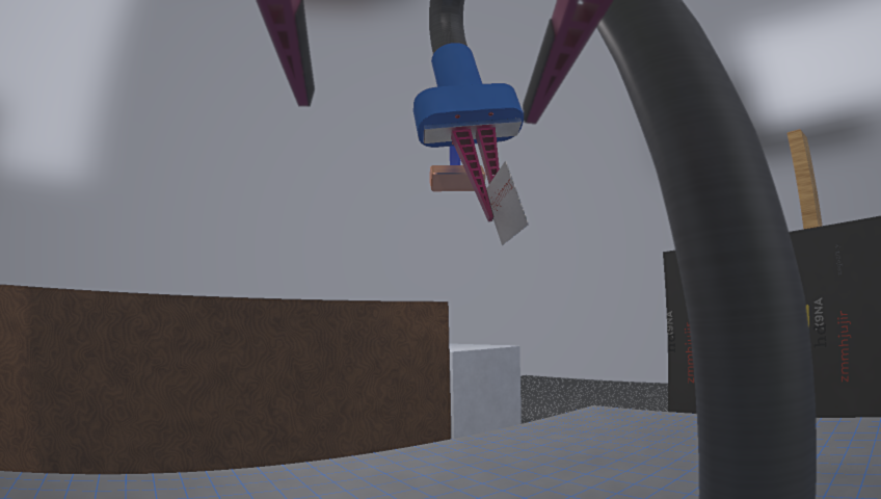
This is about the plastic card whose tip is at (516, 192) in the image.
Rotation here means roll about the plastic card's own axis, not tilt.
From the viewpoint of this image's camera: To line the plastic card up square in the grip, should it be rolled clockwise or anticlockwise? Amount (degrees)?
Clockwise, 9°
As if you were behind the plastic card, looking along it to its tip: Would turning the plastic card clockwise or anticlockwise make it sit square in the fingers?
Anticlockwise
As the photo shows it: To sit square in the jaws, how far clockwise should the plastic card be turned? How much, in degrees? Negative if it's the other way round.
+9
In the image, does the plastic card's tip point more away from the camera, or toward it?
Toward
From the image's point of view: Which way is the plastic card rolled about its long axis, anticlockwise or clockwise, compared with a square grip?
Anticlockwise
